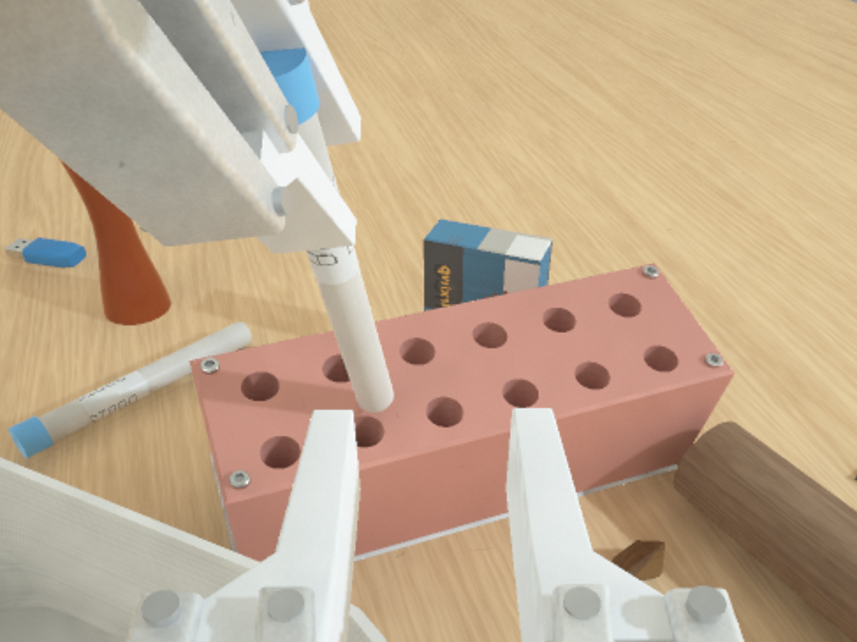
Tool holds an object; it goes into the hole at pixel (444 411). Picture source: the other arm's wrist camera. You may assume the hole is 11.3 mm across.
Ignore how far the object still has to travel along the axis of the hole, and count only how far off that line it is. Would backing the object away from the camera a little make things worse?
No
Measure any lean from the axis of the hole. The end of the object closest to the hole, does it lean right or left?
It leans right.
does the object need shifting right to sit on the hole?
yes
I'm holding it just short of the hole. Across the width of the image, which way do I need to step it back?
To the right.
